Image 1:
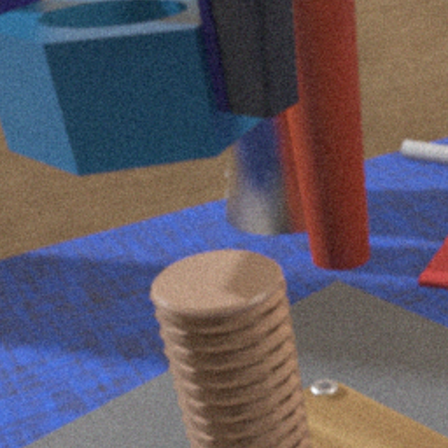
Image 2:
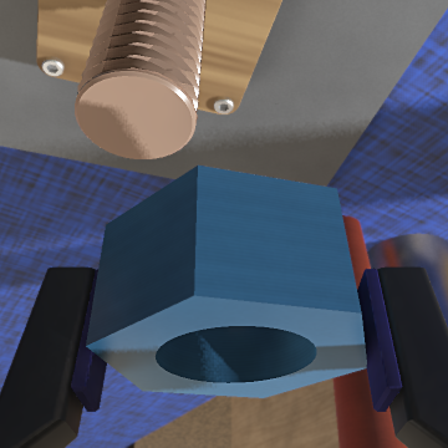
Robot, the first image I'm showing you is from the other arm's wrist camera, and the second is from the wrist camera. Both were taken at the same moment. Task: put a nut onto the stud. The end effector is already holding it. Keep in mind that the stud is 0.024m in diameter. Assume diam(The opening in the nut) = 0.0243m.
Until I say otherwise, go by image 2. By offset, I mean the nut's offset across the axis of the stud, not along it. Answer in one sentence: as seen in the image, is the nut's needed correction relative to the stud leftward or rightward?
Its needed correction is leftward.
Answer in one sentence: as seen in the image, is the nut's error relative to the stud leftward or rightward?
Its error is rightward.
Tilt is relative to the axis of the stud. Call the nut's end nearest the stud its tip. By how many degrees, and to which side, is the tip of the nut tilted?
2° to the left
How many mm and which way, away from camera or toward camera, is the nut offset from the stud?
7 mm away from the camera.
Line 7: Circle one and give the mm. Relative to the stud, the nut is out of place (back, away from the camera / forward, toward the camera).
Back, away from the camera, 7 mm
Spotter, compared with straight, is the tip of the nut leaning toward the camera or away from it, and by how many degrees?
Toward the camera, 2°
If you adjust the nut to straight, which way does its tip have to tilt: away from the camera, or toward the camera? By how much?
Away from the camera, 2 degrees
